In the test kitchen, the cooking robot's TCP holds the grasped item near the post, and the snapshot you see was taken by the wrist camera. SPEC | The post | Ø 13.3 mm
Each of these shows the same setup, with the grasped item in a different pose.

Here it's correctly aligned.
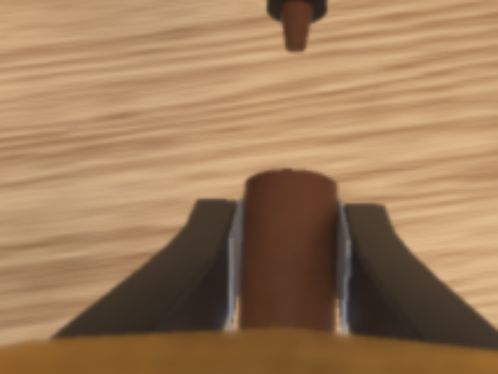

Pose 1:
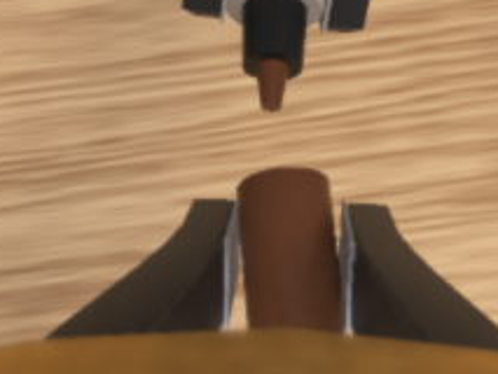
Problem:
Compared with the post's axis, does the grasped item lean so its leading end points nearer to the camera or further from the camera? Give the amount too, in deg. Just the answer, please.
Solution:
Further, 2.9°
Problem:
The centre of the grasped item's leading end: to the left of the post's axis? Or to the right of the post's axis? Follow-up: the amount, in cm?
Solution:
Right, 0.28 cm
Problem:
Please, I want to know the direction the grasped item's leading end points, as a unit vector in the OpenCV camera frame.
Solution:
[-0.09, -0.94, 0.33]

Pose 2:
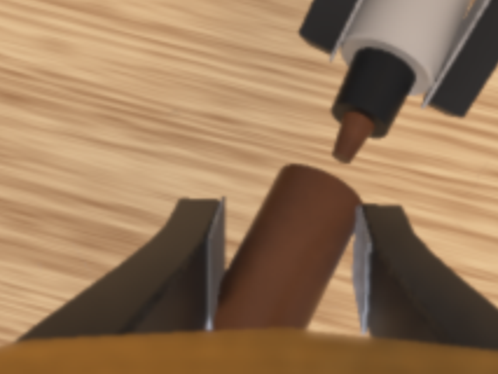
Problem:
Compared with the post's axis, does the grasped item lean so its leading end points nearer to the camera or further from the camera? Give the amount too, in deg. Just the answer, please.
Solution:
Further, 3.8°
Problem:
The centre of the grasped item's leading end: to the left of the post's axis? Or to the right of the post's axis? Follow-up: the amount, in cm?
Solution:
Left, 0.06 cm
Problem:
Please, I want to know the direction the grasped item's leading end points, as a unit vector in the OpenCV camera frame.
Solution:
[0.43, -0.84, 0.33]

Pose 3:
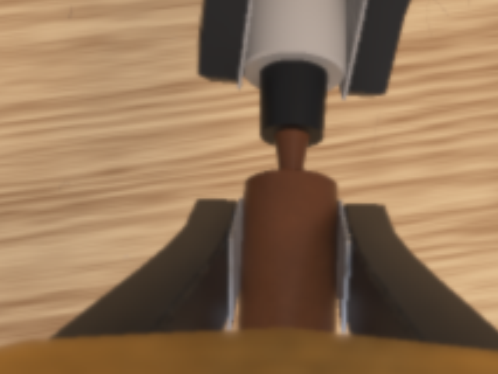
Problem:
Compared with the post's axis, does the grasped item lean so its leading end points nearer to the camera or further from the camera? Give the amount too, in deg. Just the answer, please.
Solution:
0.0°
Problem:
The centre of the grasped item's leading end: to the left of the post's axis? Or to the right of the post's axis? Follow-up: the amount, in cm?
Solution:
Right, 0.01 cm
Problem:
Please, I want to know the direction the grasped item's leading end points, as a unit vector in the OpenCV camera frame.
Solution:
[0.03, -0.96, 0.29]
